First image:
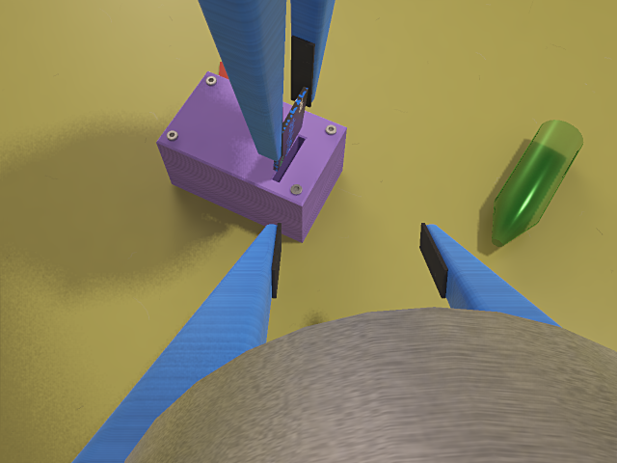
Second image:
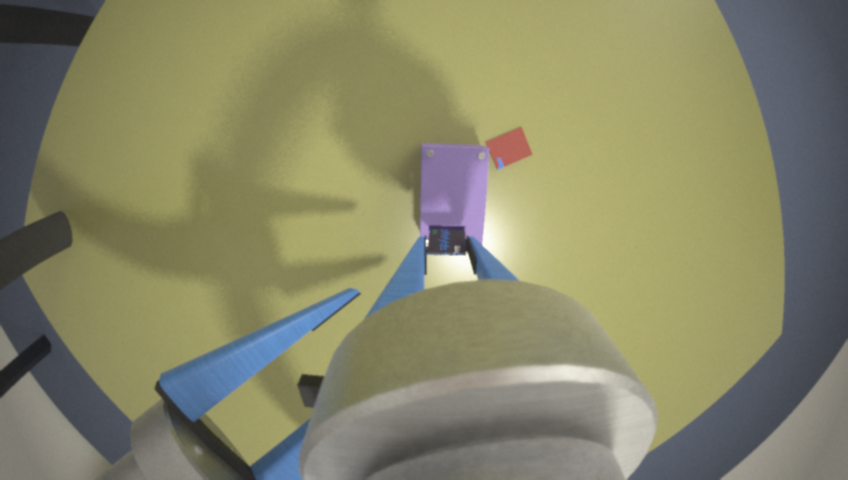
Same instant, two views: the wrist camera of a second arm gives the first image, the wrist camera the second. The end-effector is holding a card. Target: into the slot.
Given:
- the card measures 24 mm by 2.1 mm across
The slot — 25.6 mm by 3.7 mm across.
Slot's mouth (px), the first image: (288, 158)
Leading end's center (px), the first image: (287, 148)
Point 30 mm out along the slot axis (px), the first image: (287, 117)
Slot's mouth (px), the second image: (446, 228)
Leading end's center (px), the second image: (447, 231)
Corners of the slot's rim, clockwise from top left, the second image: (428, 225), (464, 226), (464, 231), (428, 230)
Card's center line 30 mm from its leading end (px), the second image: (446, 252)
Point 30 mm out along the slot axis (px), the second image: (449, 243)
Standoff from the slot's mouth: 7 mm
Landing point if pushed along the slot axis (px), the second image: (446, 228)
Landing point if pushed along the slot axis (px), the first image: (288, 157)
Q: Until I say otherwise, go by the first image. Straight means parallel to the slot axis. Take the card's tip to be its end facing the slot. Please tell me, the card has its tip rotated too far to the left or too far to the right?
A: Too far to the left.
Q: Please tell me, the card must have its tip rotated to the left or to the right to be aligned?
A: To the right.
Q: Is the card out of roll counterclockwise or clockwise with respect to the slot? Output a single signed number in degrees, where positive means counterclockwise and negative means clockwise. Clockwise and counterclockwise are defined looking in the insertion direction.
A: 1.1
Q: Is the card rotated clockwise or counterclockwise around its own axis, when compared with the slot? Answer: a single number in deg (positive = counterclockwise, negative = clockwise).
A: 1.1
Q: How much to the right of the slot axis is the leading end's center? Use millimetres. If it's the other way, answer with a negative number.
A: 0
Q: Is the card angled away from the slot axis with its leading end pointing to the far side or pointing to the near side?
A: Far side
